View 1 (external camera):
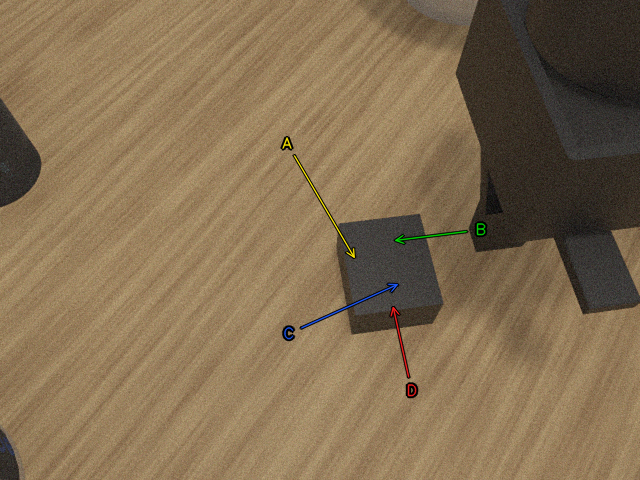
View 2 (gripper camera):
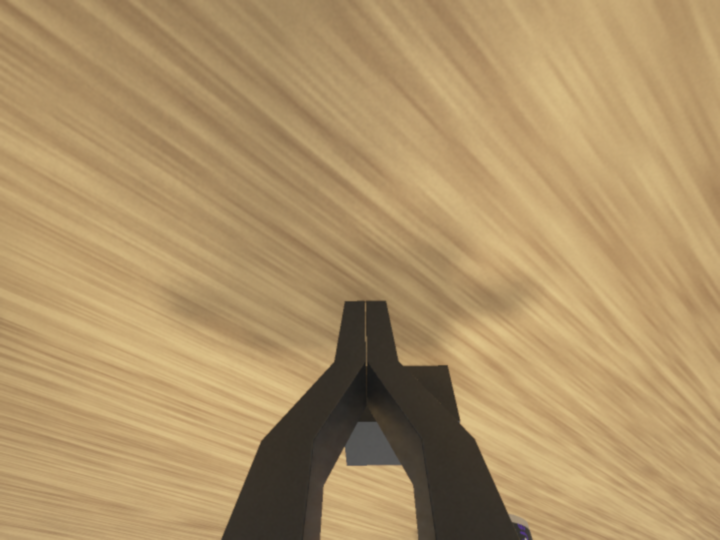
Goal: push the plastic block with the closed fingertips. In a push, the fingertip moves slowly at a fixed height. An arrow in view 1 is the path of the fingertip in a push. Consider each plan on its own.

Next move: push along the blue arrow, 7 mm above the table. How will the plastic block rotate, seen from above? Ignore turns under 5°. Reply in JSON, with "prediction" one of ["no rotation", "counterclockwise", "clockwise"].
{"prediction": "counterclockwise"}

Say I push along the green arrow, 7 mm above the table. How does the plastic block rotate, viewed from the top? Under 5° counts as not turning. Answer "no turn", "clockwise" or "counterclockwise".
counterclockwise

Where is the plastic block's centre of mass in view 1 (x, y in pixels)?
(385, 274)
